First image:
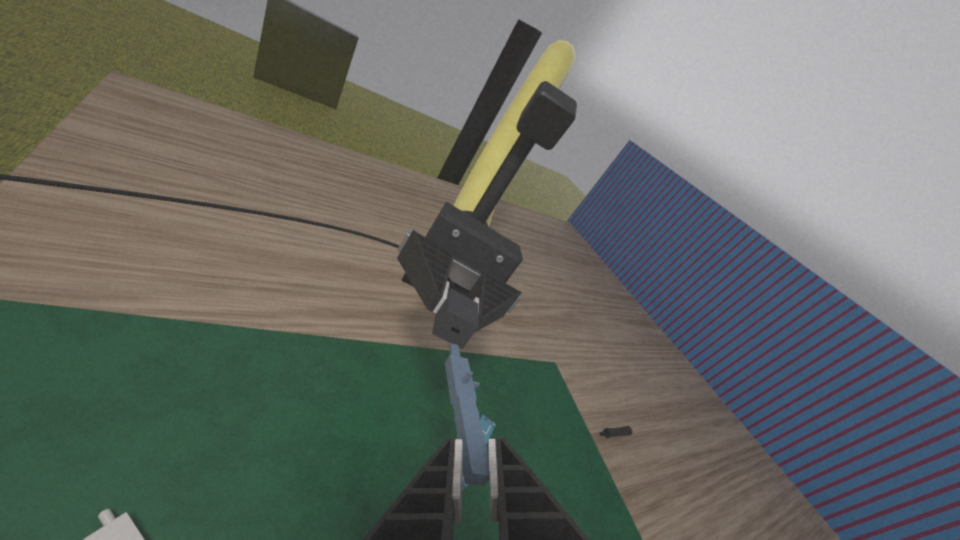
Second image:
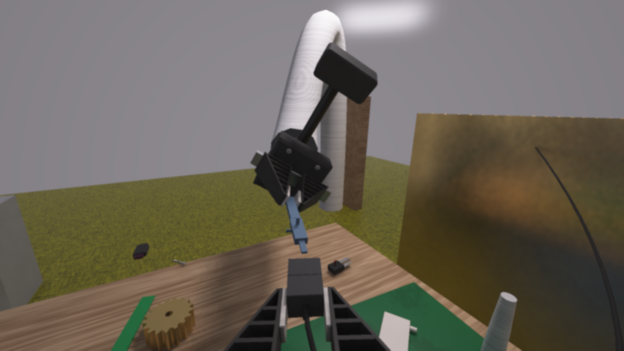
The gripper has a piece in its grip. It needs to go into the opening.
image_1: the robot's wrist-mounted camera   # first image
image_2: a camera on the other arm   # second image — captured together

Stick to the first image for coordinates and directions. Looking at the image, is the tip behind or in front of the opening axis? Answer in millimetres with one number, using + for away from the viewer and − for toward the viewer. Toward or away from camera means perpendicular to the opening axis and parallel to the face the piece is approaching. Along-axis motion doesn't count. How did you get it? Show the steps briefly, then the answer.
The first image: tip at (453, 345), opening at (455, 330)
The second image: tip at (304, 252), opening at (304, 268)
Let g be the gap along the axis, d the offset away from the first image's camera, and s the offset to the right in the first image
s ≈ -0.2 mm
In the first image it looks 6.9 mm out along the axis: 0.57 g + 0.82 d = 6.9
In the second image it looks 9.3 mm out along the axis: 0.72 g - 0.63 d + 0.31 s = 9.3
Solving: g = 12.7 mm, d = -0.4 mm
Final answer: -0.4
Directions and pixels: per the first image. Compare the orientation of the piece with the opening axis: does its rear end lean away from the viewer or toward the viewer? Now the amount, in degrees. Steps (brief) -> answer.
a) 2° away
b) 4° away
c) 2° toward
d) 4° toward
If it were straight, the piece would be seen about 37° from end-on
It's seen about 41° from end-on
Its rear end leans 41 - 37 = 4° away from the viewer, so its tip points toward the viewer
Final answer: b
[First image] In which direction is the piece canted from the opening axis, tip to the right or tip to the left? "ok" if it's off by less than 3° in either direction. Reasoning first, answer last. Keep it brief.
Tip at (453, 345)
50 mm back along its center line: (471, 439)
If it were straight, that would be at (445, 434)
The difference has a component of 26.1 px to the right
At about 2.89 px/mm, that's 26.1 / 2.89 = 9.0 mm
Its rear end leans asin(9.0 / 50) = 10° that way, so its tip points to the left
Final answer: Left
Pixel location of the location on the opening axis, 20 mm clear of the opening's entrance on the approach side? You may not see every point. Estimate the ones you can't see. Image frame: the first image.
(452, 356)
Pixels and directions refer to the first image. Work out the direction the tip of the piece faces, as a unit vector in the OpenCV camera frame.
[-0.17, -0.47, 0.87]
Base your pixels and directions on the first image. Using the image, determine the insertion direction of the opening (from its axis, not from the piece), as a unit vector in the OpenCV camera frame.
[0.00, -0.41, 0.91]
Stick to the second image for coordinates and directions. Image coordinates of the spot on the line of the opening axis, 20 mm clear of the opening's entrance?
(303, 245)
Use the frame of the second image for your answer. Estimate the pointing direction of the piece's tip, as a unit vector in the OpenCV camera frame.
[0.22, 0.42, -0.88]
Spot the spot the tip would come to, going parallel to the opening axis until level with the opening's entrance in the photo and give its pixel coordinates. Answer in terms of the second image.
(305, 268)
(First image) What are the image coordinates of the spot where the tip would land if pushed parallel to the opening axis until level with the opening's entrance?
(454, 329)
